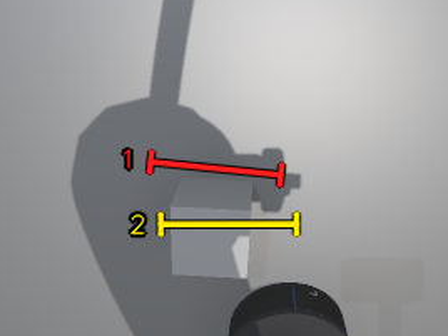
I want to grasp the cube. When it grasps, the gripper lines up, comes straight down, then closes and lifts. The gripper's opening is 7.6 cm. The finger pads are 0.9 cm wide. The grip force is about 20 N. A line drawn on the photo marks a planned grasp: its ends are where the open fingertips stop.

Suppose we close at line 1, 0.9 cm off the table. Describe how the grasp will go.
The fingers miss it, and close on air.
